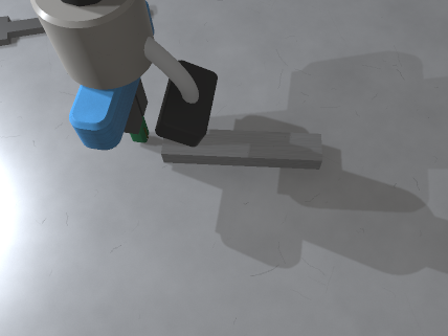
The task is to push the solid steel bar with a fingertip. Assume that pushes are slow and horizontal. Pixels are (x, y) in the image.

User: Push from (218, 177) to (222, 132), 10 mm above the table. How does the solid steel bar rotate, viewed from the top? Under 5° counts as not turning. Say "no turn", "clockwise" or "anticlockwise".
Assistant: clockwise
